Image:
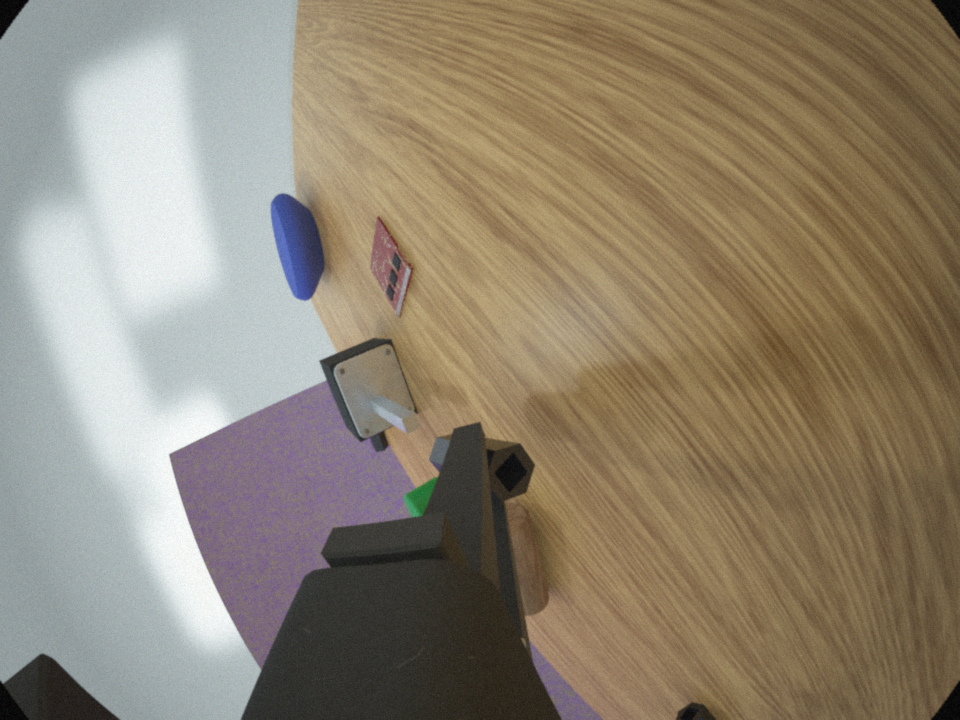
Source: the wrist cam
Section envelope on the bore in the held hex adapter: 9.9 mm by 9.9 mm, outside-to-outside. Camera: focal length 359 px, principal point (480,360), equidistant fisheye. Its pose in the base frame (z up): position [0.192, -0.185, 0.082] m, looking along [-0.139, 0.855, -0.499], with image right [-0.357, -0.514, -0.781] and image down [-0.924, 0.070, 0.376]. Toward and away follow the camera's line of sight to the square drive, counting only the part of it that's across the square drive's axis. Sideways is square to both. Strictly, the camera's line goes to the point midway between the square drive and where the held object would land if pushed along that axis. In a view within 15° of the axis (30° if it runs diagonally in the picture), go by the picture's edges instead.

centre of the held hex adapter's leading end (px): (449,454)
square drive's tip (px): (411,423)
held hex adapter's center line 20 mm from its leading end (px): (472,461)
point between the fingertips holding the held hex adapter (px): (480,461)
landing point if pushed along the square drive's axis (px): (404,426)

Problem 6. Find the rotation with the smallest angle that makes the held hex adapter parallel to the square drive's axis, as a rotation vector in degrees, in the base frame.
[-1, 0, -10]

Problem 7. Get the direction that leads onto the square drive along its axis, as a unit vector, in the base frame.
[0.16, 0.99, 0.00]

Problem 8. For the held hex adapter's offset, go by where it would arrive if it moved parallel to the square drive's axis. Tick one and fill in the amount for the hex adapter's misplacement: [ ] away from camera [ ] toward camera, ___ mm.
Toward camera, 2.9 mm

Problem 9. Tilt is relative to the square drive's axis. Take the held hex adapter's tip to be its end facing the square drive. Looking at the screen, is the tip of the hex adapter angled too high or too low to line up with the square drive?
Too low

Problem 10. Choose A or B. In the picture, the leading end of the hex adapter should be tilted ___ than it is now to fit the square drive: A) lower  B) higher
B

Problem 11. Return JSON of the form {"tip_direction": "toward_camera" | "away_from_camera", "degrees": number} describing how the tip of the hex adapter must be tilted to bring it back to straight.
{"tip_direction": "toward_camera", "degrees": 8}

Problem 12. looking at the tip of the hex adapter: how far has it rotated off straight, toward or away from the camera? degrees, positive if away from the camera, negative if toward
+8°

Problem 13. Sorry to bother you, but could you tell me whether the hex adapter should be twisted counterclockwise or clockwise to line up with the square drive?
Clockwise

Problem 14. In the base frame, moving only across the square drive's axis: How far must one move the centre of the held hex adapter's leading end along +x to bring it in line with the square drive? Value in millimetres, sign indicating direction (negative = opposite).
-0.2
